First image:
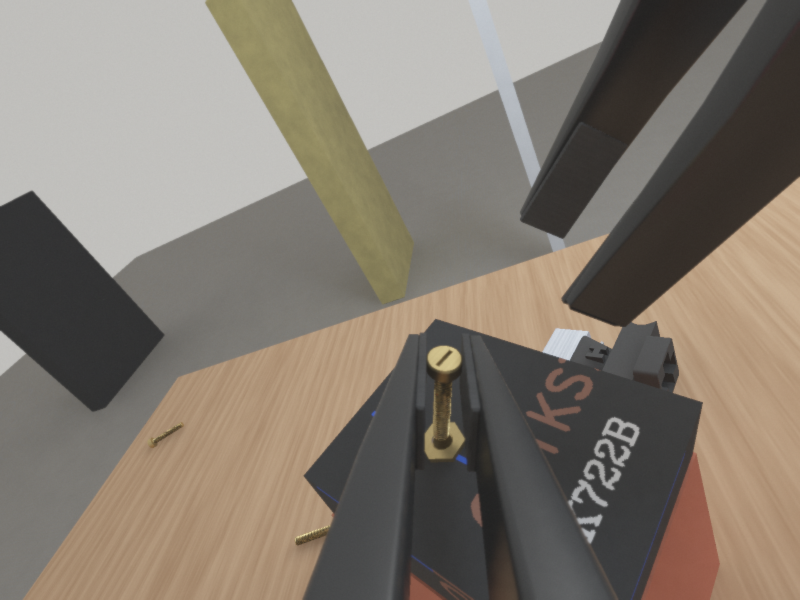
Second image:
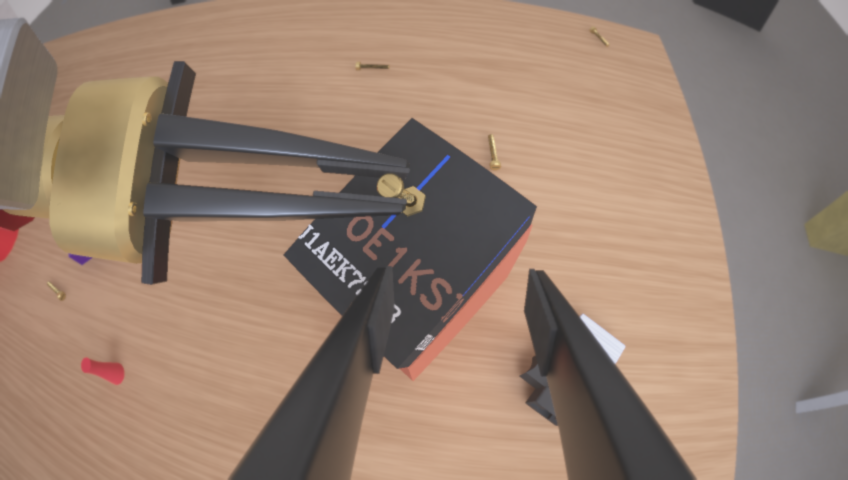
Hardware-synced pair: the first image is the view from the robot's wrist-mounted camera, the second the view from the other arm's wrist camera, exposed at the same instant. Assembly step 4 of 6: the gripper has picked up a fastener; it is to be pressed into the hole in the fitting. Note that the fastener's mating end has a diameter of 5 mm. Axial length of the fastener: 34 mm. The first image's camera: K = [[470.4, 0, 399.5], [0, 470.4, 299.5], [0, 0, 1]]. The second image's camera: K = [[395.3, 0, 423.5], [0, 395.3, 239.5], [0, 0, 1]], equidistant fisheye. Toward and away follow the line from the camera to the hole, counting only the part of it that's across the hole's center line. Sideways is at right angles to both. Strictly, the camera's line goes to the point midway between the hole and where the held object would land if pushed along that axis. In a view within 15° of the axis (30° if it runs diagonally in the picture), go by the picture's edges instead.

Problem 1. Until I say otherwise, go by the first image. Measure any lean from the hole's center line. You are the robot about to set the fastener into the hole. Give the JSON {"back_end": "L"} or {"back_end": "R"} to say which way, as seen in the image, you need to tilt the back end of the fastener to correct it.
{"back_end": "L"}
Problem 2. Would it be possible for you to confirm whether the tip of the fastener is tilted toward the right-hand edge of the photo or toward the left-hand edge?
It is tilted toward the left-hand edge.
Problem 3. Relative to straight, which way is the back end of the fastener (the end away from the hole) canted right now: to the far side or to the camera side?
Camera side
